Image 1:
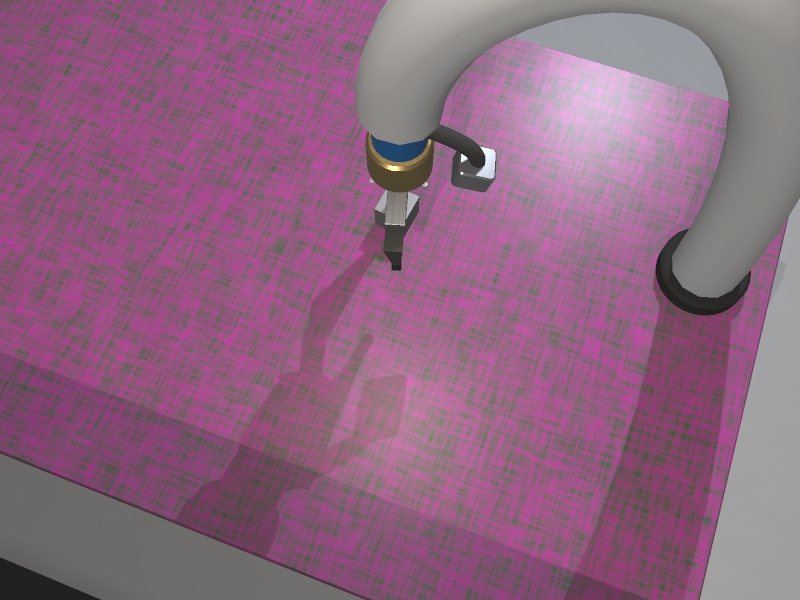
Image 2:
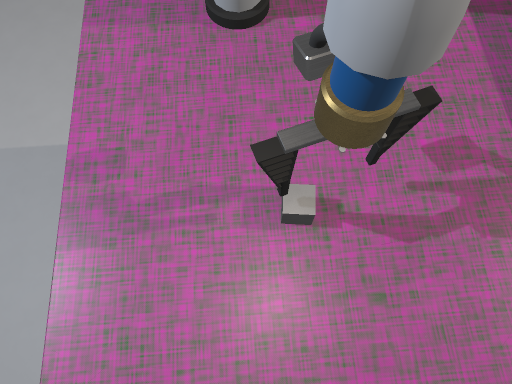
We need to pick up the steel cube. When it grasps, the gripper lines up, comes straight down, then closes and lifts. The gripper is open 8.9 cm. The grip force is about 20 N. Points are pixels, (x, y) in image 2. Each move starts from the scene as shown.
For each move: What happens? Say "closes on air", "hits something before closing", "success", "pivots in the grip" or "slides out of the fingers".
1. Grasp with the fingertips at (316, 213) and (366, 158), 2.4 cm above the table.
hits something before closing
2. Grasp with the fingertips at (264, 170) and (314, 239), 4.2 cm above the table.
closes on air
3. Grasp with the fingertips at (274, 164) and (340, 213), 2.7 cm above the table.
slides out of the fingers
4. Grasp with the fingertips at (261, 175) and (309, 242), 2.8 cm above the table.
slides out of the fingers
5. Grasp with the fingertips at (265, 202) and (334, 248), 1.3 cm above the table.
slides out of the fingers
